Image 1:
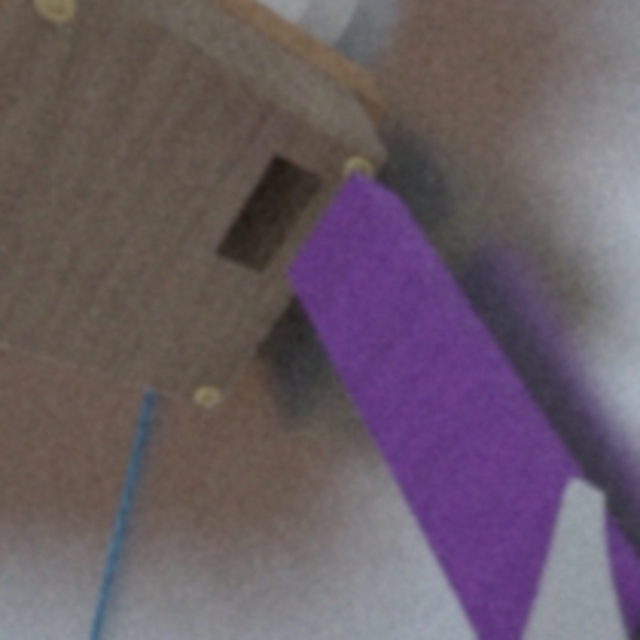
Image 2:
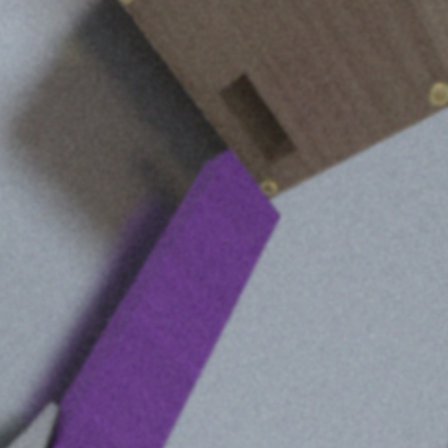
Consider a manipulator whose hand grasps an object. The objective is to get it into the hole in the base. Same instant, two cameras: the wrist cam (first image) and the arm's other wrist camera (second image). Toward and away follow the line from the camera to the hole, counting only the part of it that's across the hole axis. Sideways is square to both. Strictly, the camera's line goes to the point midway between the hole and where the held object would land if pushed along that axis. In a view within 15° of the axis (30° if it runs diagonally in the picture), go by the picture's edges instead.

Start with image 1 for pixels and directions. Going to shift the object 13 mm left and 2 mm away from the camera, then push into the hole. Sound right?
No. Swing the object's rear end 5 degrees left, pivoting on its leading end. Then make that move, and slide it straight in.

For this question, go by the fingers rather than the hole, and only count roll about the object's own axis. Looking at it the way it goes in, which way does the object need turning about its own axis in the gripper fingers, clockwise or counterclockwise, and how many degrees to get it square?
12° counterclockwise

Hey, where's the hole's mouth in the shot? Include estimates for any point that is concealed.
[269, 216]

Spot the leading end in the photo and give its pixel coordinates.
[339, 229]

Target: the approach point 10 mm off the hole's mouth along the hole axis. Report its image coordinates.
[278, 242]

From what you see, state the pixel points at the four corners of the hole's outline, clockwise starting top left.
[275, 152], [325, 179], [263, 274], [212, 253]

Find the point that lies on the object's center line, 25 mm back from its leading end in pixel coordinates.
[378, 296]

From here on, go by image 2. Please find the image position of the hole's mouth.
[257, 121]

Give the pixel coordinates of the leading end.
[245, 186]

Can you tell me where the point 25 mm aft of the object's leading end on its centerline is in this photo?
[215, 241]

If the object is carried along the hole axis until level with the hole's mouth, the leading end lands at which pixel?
[261, 160]

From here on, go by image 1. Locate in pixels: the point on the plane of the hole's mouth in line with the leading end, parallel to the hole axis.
[323, 193]
